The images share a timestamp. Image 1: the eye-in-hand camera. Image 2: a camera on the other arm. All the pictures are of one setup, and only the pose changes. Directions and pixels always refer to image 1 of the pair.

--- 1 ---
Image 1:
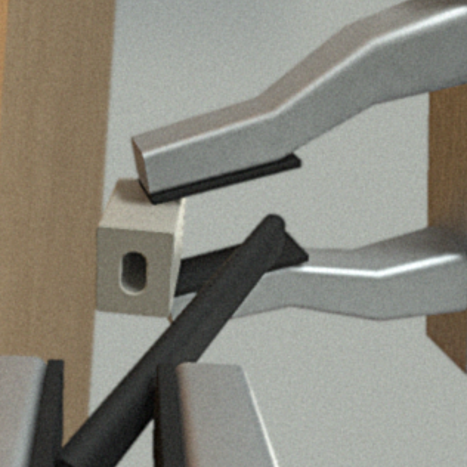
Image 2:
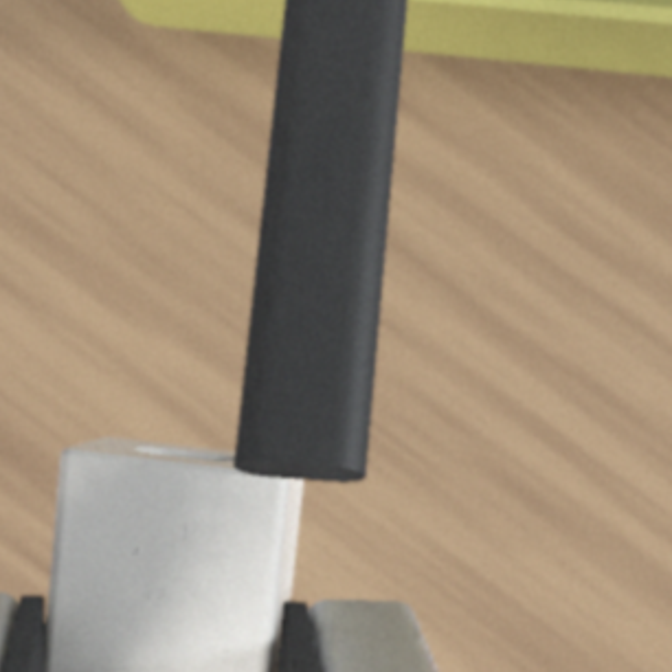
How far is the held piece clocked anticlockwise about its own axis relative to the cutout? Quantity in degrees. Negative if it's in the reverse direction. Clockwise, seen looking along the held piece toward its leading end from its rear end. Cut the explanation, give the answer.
-1

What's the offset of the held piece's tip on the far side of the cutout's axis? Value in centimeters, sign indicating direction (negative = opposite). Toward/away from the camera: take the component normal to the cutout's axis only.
-1.41

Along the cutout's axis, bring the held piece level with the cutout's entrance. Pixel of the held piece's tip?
[272, 229]

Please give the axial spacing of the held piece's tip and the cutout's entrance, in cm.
0.25 cm

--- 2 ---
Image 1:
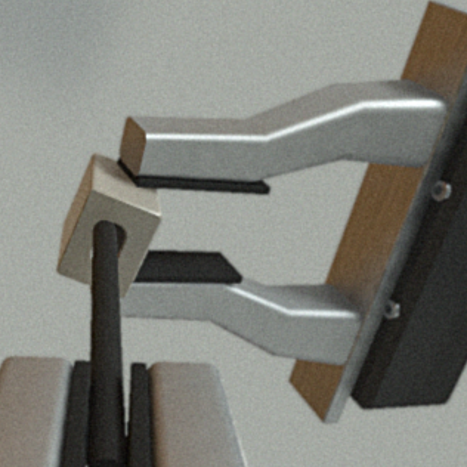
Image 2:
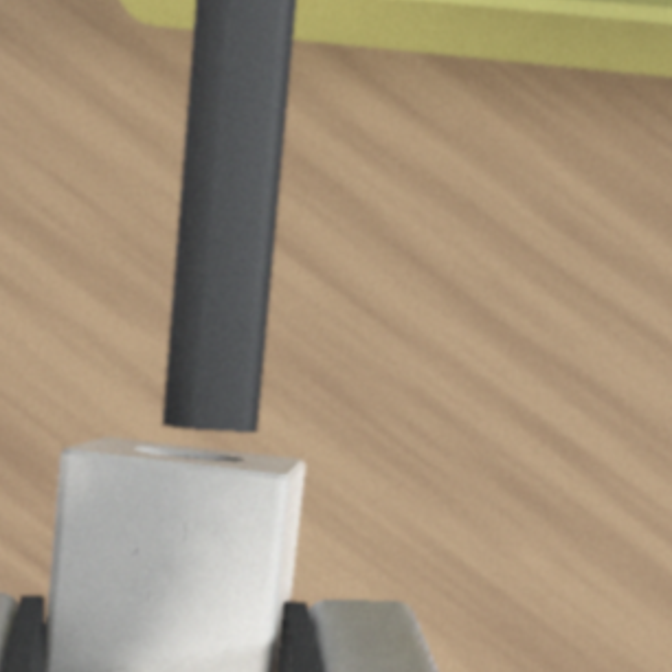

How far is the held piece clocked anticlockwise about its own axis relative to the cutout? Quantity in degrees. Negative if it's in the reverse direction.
26

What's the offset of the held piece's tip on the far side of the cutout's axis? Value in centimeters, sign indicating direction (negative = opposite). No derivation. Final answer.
-0.19

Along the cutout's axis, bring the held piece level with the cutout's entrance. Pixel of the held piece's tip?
[105, 236]

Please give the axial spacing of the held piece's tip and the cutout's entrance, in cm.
0.25 cm

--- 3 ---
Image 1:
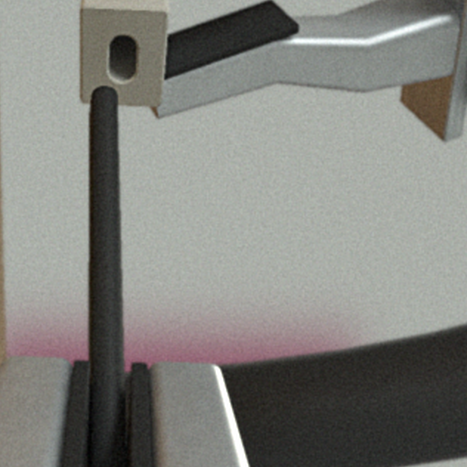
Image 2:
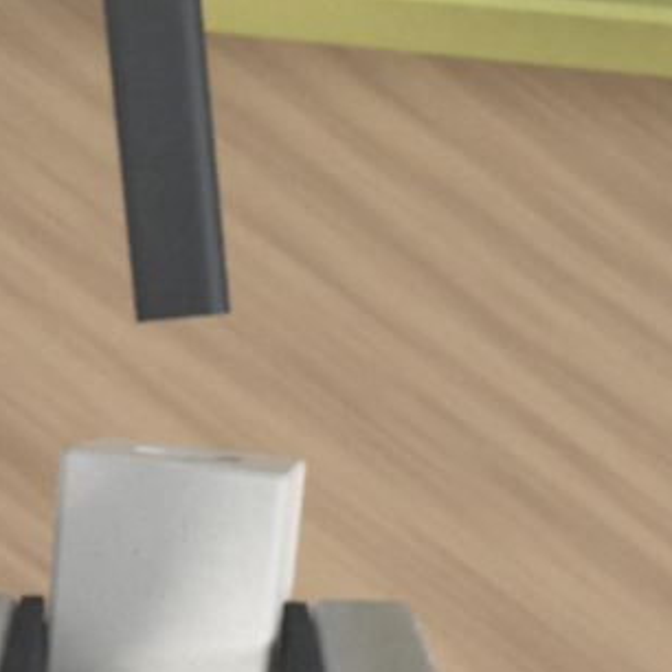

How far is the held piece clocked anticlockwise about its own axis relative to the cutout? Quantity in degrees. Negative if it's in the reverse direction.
-5

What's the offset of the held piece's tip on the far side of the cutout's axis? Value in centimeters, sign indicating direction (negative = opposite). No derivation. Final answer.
0.24

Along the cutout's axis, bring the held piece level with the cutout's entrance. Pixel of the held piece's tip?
[105, 70]

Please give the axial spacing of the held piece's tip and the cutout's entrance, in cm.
1.24 cm

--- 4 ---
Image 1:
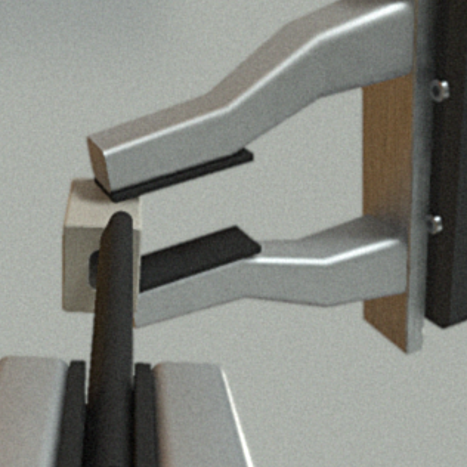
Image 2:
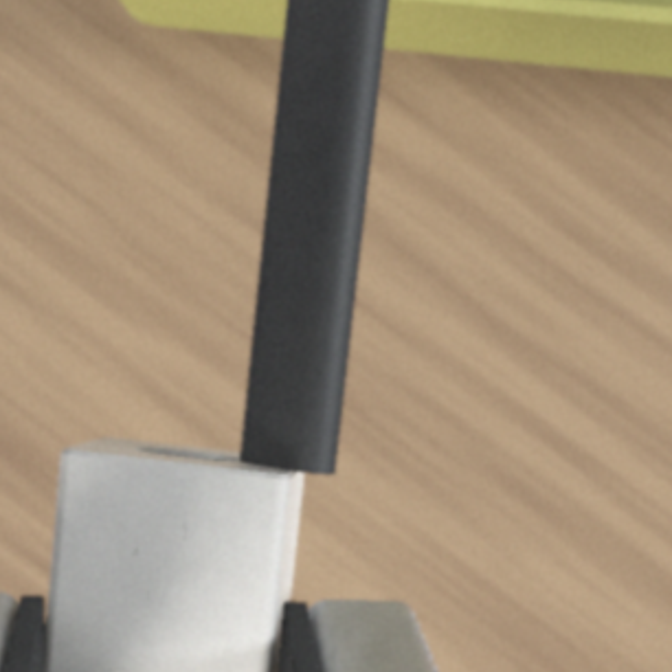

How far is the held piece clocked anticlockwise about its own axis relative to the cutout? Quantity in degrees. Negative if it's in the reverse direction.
-24

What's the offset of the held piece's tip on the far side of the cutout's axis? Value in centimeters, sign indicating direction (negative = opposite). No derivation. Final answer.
-0.94

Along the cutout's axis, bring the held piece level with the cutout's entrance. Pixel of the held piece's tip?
[116, 230]

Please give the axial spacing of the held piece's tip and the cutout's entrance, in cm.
0.02 cm

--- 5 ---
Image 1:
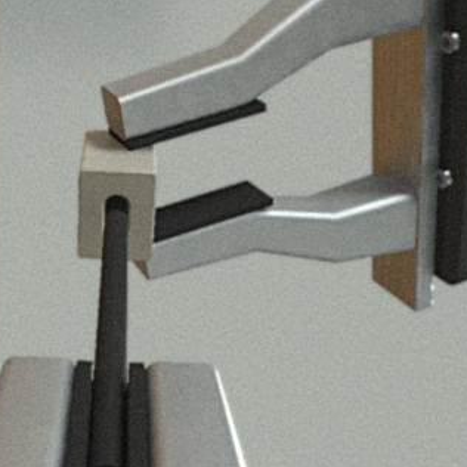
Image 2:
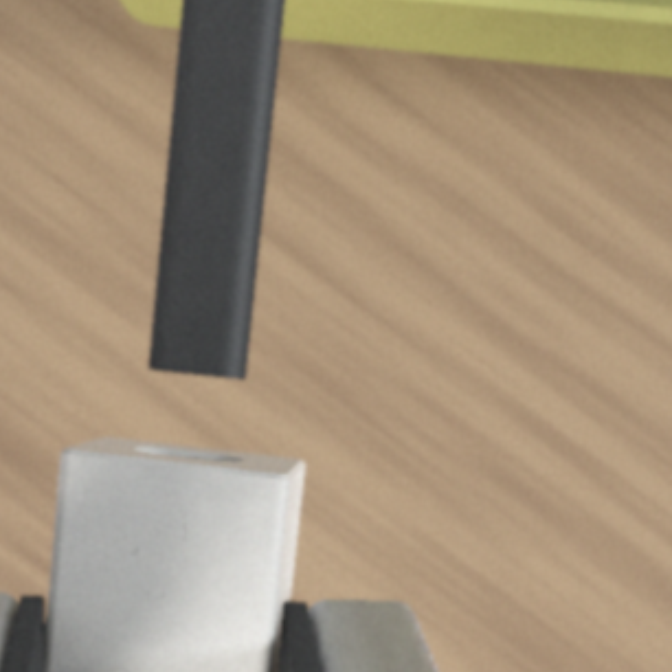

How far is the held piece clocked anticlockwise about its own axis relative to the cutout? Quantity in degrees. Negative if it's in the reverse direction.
0

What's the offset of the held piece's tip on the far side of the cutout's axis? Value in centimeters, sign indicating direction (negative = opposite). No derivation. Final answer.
0.00

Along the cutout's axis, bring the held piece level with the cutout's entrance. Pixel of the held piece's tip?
[116, 216]

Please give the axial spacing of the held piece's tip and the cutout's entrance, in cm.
0.74 cm
